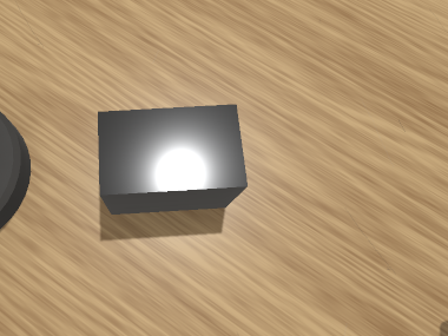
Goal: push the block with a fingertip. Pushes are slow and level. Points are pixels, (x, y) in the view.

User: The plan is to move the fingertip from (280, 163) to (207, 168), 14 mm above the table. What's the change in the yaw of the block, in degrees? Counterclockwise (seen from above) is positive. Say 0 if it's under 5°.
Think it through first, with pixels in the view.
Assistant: In the view, it goes mostly left.
The center of mass is at (168, 164). Projected to the push's height, it's at (167, 170).
The push's line passes through the center of mass.
Pushing left, through the center of mass, slides it with almost no turn.
Answer: 0
